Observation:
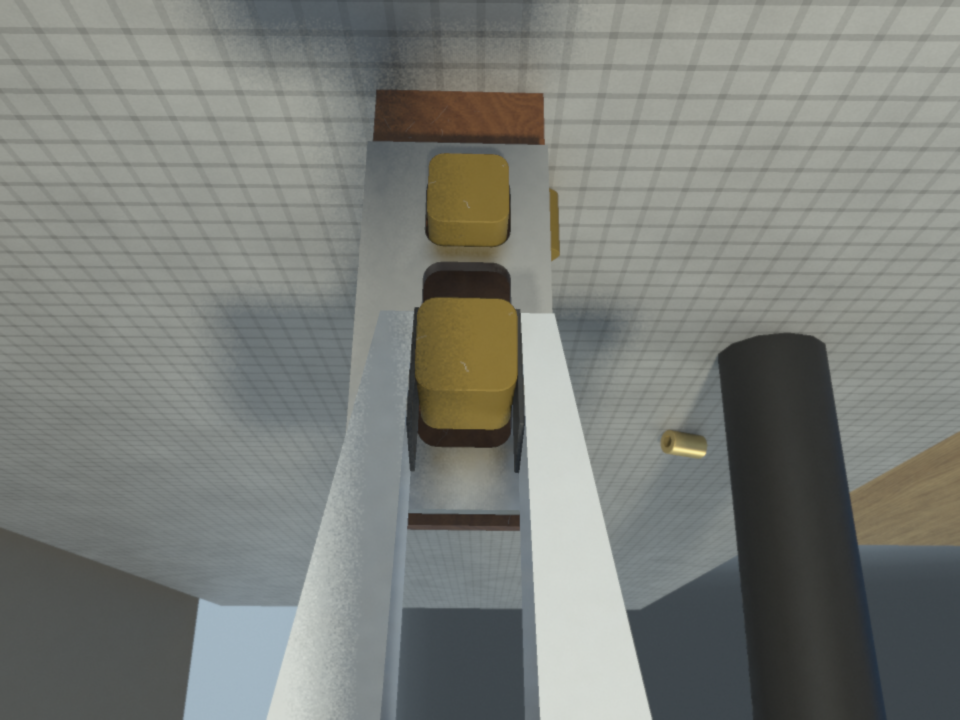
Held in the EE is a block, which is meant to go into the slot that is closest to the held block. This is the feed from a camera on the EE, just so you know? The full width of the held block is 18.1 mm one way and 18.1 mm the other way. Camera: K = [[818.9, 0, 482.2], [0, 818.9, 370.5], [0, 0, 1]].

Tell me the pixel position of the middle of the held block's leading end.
(466, 386)
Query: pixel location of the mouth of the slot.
(464, 402)
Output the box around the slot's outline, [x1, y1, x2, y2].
[415, 358, 511, 448]
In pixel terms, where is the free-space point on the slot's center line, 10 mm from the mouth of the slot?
(464, 385)
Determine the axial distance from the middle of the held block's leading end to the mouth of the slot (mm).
7.2
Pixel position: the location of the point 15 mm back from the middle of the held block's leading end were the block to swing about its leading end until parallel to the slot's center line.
(466, 358)
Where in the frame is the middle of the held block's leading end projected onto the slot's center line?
(464, 390)
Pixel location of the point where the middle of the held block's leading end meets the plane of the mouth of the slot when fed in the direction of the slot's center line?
(466, 398)
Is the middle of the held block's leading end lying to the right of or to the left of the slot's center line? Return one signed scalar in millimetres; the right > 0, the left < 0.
0.3
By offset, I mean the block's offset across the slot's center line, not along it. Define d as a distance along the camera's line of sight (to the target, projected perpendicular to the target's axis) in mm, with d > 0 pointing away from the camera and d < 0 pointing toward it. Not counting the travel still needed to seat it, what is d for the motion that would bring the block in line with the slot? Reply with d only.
-0.8
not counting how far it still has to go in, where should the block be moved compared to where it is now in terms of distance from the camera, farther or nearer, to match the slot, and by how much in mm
nearer, 0.8 mm
